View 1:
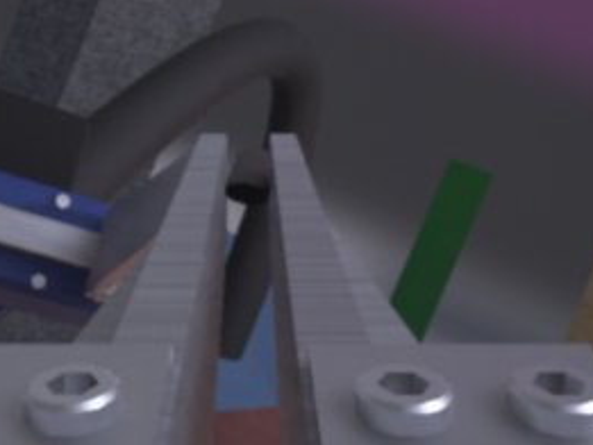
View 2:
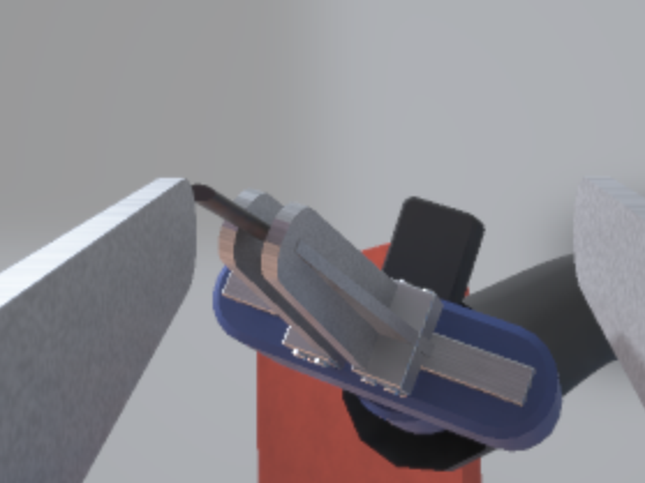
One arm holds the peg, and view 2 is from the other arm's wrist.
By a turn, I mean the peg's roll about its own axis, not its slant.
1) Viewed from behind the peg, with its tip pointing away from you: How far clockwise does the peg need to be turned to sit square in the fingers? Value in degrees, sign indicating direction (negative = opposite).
-10
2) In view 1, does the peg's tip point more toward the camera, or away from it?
Away
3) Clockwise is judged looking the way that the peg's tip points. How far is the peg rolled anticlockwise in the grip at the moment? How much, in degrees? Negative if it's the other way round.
-10
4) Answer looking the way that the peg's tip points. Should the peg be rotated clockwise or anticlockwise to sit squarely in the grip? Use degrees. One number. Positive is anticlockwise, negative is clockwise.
10
